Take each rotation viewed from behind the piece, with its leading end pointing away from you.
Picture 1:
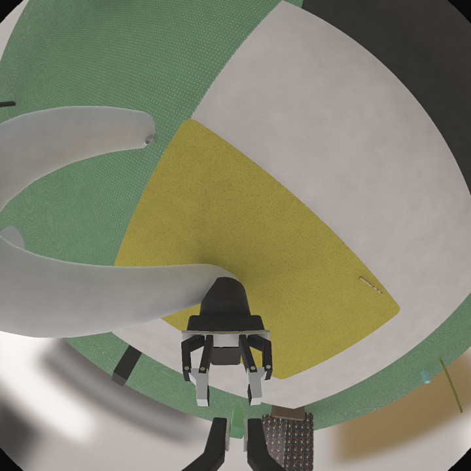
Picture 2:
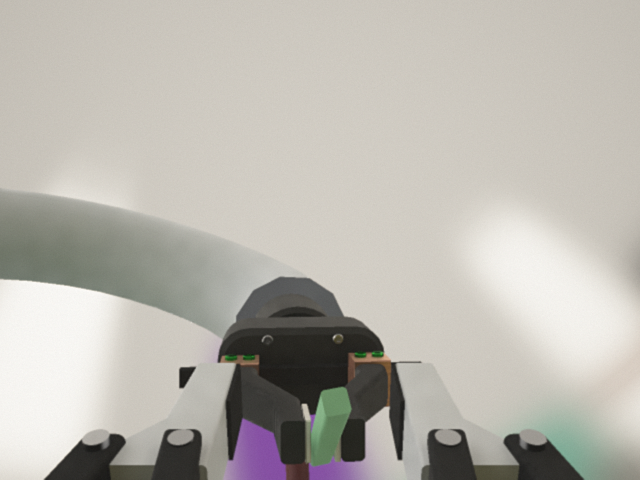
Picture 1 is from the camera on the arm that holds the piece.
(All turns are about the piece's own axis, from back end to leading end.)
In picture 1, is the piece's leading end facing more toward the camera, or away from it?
away
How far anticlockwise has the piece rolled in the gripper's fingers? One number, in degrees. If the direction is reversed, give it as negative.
-9
